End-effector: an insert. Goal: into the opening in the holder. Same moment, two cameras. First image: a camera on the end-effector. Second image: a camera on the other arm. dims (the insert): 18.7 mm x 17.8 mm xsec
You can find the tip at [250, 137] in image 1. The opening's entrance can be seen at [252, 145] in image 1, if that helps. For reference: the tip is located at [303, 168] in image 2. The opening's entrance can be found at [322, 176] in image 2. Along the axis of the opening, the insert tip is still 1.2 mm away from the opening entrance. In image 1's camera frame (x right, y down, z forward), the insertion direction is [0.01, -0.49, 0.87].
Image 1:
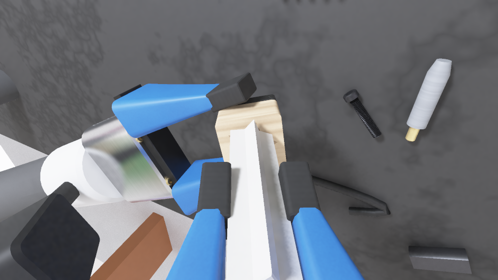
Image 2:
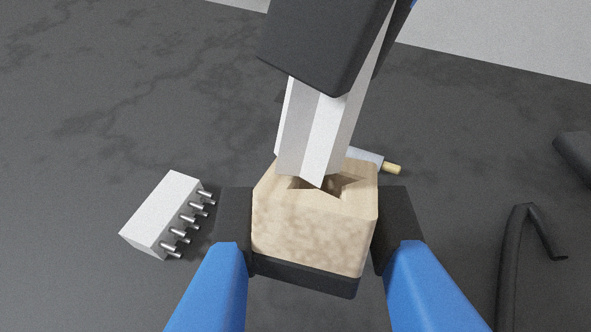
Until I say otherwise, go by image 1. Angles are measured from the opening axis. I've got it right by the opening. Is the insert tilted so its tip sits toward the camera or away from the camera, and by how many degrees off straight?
Tip toward the camera, 7°

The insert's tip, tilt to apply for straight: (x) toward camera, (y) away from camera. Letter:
y

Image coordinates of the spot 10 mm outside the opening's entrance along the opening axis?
[252, 157]

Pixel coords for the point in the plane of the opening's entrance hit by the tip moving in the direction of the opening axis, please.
[250, 136]

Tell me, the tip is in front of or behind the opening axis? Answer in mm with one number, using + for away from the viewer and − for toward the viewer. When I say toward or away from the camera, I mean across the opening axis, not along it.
-5

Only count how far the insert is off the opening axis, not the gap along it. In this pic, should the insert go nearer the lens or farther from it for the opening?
Farther

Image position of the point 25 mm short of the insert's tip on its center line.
[253, 176]

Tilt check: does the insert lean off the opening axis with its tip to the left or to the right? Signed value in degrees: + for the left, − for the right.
2

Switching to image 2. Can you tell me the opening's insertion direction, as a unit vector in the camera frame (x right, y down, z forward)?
[-0.09, 0.89, 0.46]

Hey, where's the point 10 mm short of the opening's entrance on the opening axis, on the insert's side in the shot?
[327, 140]

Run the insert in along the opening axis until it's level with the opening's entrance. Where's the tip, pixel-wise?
[303, 172]
